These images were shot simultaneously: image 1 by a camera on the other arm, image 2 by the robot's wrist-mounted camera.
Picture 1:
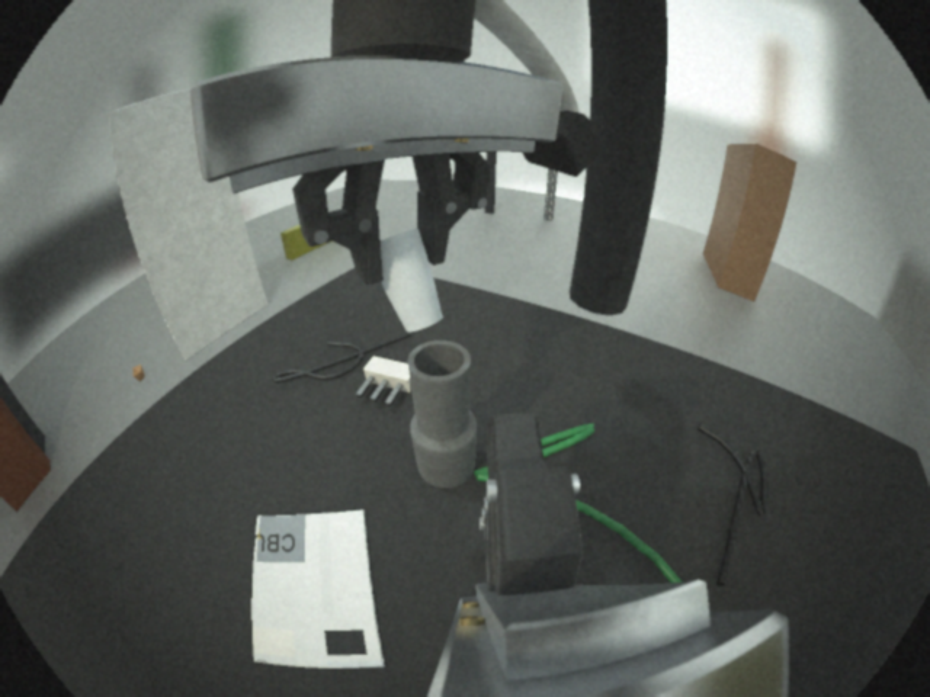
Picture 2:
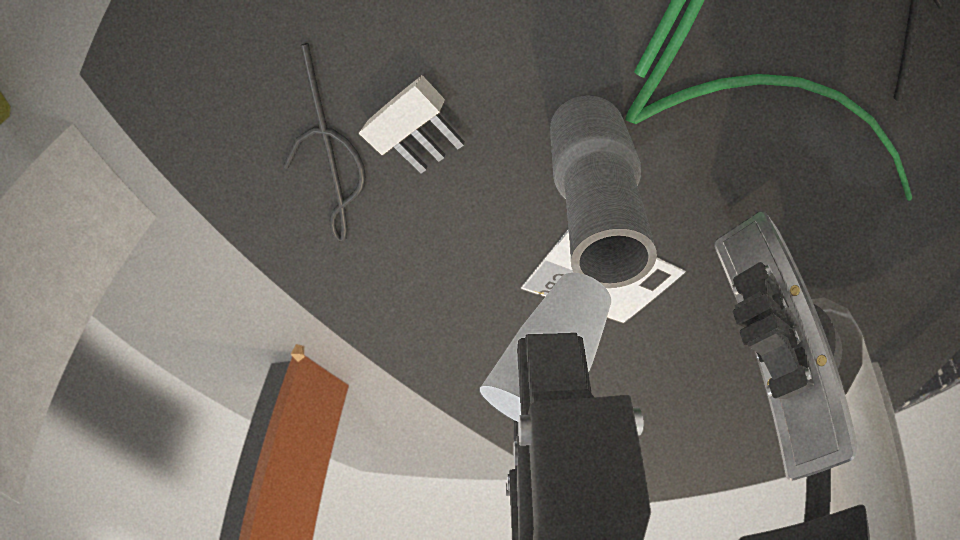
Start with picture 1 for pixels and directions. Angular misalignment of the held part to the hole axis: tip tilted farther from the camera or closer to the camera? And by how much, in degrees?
21° closer
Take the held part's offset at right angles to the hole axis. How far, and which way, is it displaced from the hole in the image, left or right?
5.1 mm left
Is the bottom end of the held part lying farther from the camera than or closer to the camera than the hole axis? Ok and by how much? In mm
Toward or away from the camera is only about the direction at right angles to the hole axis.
8.7 mm farther
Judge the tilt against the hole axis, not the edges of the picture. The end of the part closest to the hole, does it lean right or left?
It leans right.
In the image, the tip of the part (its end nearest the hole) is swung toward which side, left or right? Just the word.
right
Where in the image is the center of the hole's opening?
(439, 359)
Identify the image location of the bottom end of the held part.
(424, 323)
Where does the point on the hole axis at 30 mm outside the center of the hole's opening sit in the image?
(435, 296)
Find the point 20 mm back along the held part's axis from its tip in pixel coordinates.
(407, 278)
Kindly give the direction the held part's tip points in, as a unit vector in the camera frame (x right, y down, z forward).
[0.32, 0.89, 0.32]
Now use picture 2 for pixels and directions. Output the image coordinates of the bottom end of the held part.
(584, 293)
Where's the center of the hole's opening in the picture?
(614, 261)
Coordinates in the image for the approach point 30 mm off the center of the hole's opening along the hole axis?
(626, 348)
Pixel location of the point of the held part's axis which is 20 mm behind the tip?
(553, 351)
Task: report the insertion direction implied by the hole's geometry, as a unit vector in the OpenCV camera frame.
[0.09, -0.77, 0.63]
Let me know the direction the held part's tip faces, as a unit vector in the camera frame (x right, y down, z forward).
[0.51, -0.72, 0.48]
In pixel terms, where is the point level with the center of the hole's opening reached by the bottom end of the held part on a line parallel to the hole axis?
(581, 259)
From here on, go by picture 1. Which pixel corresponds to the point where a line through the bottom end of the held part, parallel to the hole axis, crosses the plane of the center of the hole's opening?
(426, 347)
